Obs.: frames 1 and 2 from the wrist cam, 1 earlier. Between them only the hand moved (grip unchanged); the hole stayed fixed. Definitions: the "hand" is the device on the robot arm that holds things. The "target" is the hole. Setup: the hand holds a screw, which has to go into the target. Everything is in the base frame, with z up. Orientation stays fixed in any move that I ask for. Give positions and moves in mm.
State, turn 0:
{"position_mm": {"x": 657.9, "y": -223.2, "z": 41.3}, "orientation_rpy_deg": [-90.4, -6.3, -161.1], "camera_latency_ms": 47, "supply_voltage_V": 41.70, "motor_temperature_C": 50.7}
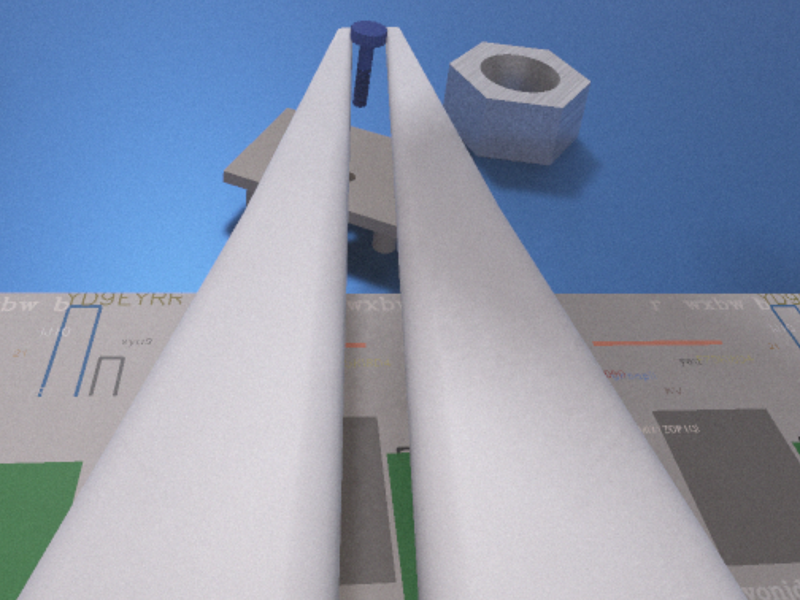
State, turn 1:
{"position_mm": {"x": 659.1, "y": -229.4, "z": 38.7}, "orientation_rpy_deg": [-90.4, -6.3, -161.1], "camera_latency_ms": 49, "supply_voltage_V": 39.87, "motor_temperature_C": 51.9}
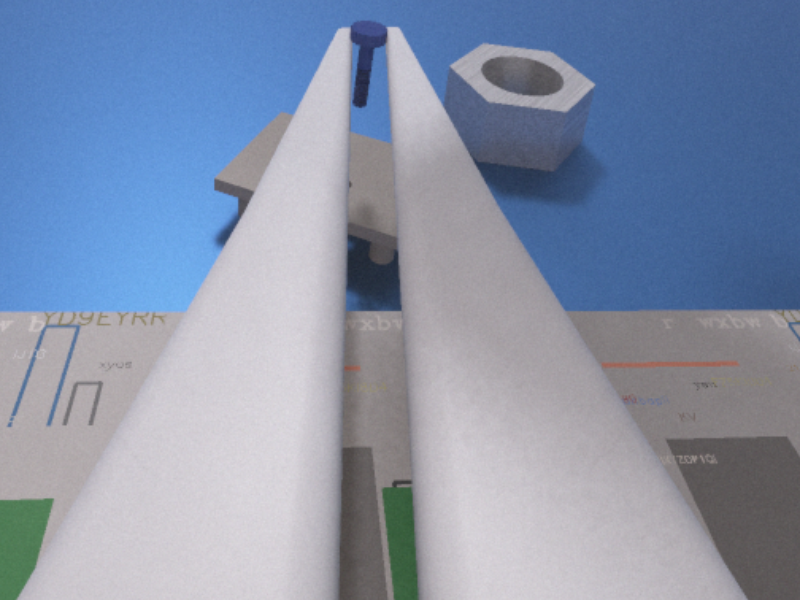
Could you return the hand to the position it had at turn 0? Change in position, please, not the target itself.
{"x": -1.2, "y": 6.2, "z": 2.6}

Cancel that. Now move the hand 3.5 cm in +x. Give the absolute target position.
{"x": 694.1, "y": -229.4, "z": 38.7}
